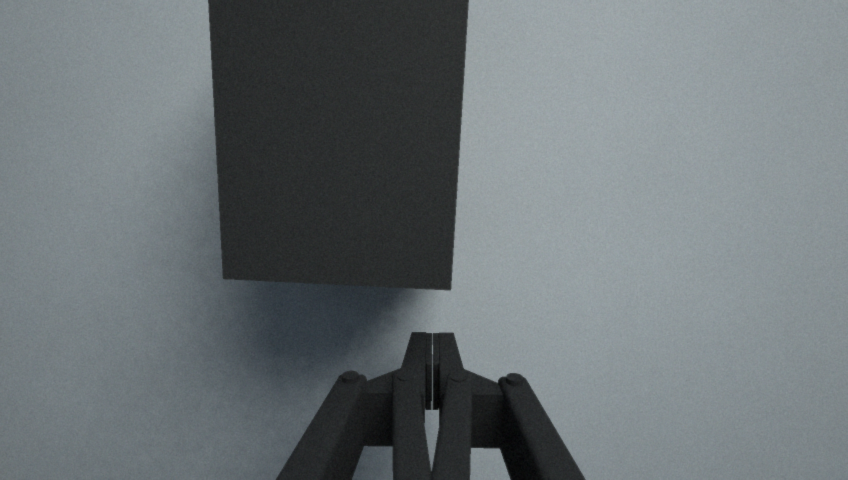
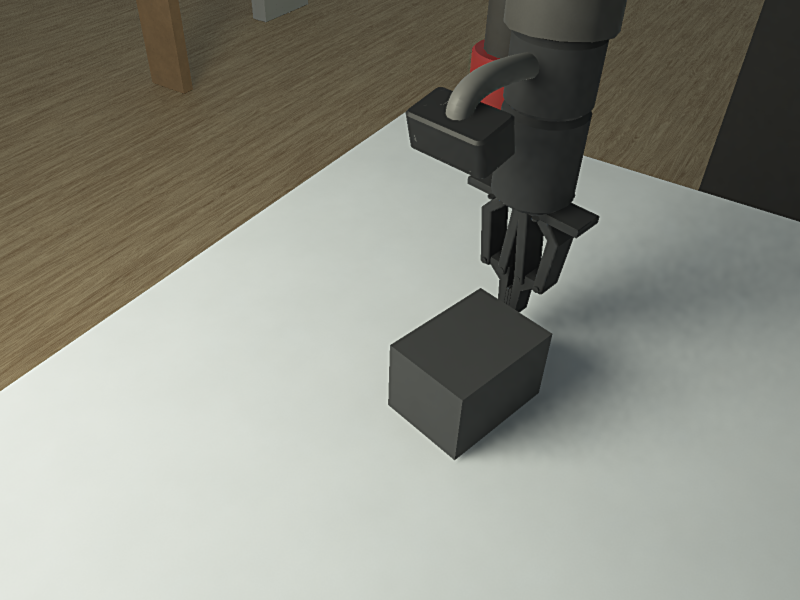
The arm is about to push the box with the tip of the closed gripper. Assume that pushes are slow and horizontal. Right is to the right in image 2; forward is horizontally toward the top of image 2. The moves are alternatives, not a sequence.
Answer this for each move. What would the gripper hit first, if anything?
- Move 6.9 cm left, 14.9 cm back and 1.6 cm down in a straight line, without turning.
The box
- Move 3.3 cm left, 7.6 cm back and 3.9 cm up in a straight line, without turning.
The box
